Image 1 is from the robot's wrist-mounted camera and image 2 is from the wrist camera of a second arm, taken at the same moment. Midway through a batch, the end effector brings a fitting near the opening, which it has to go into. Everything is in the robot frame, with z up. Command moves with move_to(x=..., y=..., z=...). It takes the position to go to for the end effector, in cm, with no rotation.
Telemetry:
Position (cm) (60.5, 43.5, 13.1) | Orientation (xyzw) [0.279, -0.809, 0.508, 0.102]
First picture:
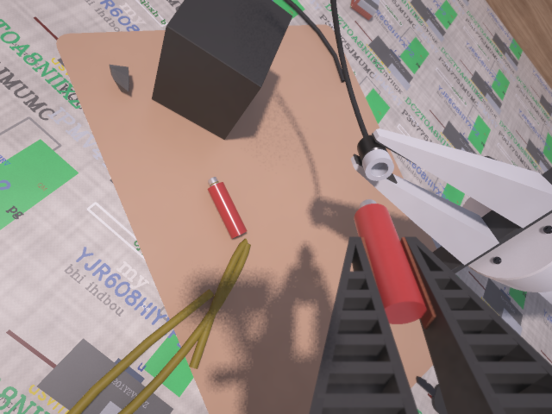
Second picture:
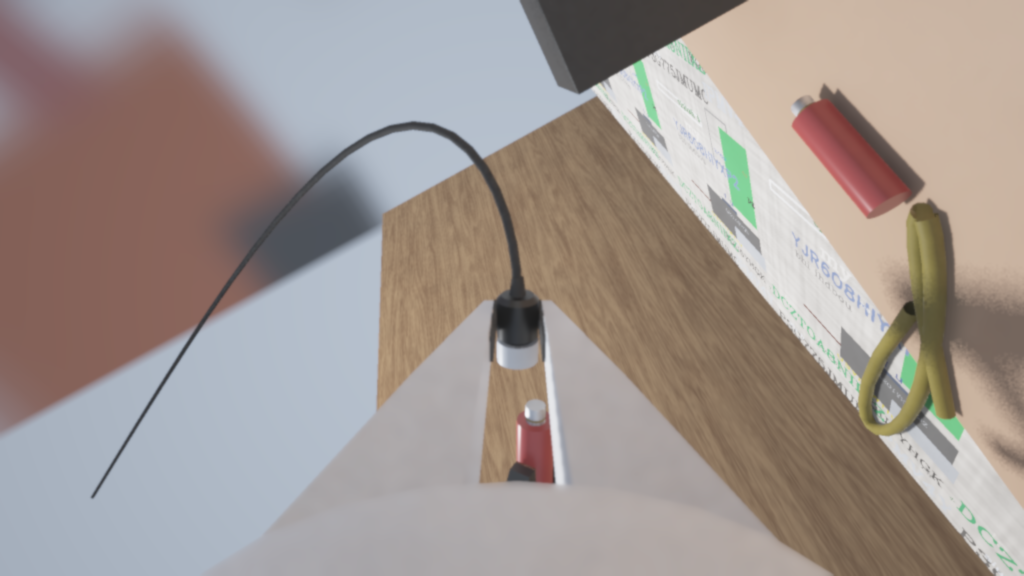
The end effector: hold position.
move_to(x=60.5, y=43.5, z=13.1)
